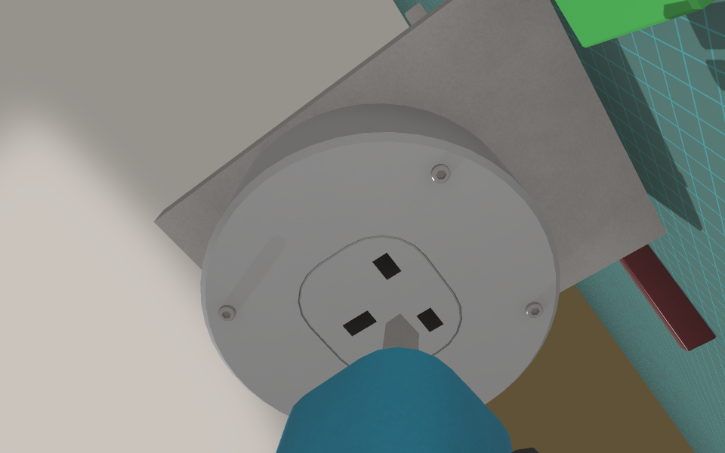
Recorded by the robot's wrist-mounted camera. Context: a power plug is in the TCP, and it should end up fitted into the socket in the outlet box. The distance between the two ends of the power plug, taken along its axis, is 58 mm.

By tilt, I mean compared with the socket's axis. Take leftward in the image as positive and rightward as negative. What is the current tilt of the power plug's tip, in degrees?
-8°
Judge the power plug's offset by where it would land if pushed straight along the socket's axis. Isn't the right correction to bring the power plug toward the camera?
No
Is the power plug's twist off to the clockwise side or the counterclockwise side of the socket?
counterclockwise
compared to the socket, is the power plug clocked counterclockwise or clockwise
counterclockwise
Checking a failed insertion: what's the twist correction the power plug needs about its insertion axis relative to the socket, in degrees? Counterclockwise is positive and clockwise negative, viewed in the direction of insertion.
-6°
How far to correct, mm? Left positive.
3.2 mm
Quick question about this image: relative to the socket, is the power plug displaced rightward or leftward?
It's displaced rightward.
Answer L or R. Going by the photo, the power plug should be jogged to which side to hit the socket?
L
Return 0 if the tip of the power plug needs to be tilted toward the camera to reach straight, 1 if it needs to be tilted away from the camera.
0
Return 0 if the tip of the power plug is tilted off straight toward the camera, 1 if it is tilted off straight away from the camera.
1
